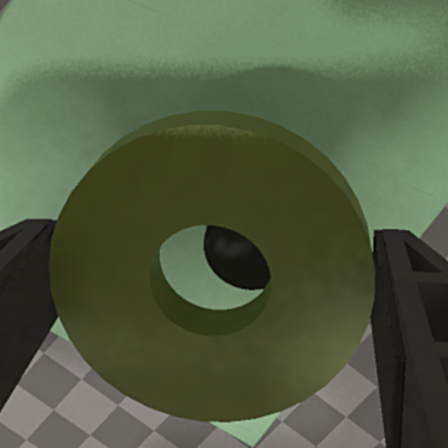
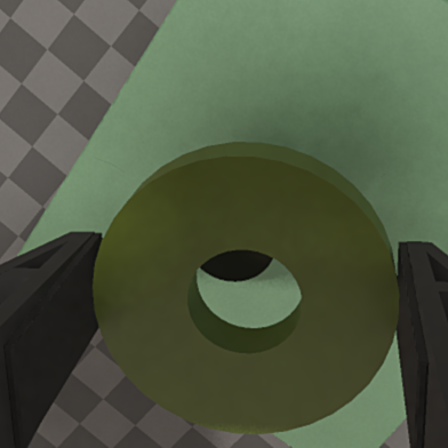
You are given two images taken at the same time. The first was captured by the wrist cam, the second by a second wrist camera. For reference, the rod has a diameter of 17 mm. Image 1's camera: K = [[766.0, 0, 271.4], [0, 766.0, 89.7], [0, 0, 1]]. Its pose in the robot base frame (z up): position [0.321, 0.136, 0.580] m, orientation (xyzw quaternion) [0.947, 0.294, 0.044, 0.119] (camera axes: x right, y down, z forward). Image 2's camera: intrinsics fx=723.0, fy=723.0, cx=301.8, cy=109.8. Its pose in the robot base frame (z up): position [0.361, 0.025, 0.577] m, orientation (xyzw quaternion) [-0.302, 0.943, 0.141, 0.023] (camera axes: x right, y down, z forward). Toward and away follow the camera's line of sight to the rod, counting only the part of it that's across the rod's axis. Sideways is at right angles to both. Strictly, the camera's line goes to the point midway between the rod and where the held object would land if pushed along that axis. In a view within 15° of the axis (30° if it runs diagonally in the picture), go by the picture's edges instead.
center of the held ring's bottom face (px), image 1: [216, 257]
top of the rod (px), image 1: [253, 245]
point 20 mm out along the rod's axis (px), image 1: [251, 307]
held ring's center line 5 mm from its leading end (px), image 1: [212, 273]
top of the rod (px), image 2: [230, 239]
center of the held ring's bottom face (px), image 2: [250, 279]
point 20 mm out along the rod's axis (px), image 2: [201, 294]
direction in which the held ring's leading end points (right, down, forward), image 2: [0.06, -0.25, 0.97]
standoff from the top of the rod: 9.6 mm
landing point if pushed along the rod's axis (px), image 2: [261, 254]
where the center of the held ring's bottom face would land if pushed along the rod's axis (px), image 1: [220, 231]
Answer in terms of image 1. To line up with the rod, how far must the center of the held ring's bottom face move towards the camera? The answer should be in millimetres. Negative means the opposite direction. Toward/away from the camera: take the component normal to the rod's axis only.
-2.1
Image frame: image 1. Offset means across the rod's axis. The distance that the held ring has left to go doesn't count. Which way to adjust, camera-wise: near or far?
Far.
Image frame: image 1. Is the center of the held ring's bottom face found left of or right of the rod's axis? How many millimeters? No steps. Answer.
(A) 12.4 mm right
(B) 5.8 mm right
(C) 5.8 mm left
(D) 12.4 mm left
C
